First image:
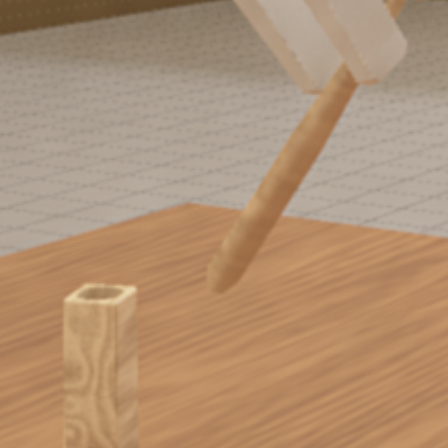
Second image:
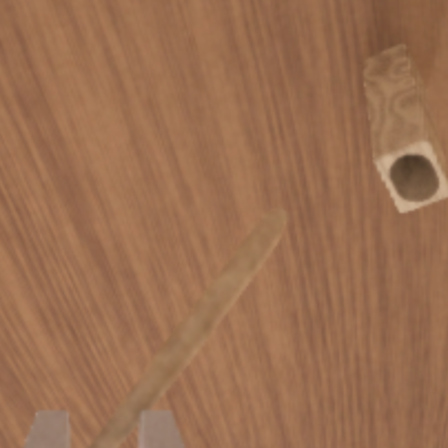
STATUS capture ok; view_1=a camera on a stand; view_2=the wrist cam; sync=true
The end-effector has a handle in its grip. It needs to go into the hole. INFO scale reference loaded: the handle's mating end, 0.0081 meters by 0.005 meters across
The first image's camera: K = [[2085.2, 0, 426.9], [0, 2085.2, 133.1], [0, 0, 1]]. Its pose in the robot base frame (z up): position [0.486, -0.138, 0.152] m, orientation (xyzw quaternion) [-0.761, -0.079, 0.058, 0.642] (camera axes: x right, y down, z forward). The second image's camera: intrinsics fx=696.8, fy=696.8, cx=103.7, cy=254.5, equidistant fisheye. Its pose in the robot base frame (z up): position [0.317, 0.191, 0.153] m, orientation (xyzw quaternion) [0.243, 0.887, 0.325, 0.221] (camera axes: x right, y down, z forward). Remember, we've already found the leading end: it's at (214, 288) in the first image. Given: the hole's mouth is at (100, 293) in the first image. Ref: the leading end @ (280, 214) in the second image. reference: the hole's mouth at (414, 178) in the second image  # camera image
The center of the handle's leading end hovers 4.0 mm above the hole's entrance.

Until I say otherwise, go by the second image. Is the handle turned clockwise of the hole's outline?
Yes.
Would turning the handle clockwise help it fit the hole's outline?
No.
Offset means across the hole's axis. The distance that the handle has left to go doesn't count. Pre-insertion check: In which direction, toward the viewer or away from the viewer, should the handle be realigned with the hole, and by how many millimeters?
Toward the viewer, 5 mm
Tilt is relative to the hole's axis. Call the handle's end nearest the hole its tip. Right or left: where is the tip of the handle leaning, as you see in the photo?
right
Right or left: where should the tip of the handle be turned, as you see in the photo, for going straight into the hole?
left
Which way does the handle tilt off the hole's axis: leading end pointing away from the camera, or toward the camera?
Toward
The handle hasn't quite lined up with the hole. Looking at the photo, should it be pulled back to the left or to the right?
It should be pulled back to the right.
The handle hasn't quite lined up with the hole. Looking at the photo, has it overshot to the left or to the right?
It has overshot to the left.
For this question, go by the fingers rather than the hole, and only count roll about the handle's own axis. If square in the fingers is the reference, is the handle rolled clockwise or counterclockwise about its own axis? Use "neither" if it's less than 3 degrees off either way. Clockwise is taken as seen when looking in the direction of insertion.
Counterclockwise
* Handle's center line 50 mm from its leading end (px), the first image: (337, 93)
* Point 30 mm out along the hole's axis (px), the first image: (98, 155)
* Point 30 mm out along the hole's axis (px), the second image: (431, 288)
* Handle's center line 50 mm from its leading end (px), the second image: (128, 414)
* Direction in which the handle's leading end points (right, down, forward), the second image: [0.62, -0.73, 0.30]
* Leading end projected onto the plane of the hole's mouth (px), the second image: (281, 202)
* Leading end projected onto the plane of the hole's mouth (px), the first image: (214, 307)
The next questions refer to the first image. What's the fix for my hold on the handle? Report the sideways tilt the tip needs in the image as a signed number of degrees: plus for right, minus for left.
30°
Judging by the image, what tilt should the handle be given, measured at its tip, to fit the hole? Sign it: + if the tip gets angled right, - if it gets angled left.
30°
